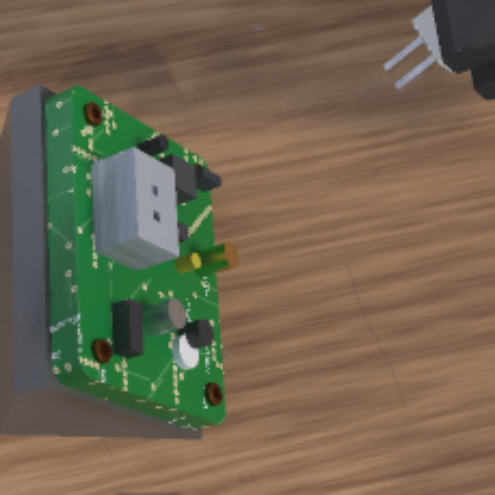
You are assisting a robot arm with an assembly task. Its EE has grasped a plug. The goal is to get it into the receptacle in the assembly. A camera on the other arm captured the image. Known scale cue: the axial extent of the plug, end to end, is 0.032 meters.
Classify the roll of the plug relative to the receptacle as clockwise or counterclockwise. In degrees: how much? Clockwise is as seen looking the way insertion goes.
Unclear from this view: somewhere between 8.0° clockwise and 19.0° counterclockwise. I'd look again from closer, or from another side.
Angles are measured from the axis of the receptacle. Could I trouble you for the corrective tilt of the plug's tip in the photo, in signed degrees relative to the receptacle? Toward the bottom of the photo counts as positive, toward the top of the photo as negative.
-18.7°
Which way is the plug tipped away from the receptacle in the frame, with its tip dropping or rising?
dropping
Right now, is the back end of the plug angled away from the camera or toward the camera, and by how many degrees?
Away from the camera, 6.9 degrees
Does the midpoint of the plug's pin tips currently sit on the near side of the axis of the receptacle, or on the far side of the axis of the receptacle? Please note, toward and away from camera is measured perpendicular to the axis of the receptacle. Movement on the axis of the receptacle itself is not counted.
Far side
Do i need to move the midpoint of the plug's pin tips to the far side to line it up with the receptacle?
No
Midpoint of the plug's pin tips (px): (392, 78)
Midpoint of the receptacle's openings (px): (156, 202)
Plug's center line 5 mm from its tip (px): (415, 61)
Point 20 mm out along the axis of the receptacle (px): (254, 166)
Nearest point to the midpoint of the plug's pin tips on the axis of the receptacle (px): (314, 145)
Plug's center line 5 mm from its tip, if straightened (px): (418, 69)
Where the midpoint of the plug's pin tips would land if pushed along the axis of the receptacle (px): (246, 135)
